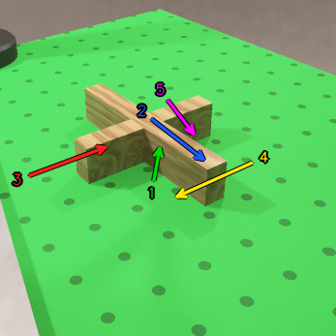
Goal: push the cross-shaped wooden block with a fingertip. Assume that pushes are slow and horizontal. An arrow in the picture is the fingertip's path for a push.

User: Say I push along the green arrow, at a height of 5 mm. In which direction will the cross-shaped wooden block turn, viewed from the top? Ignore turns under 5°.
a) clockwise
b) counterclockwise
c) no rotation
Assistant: b
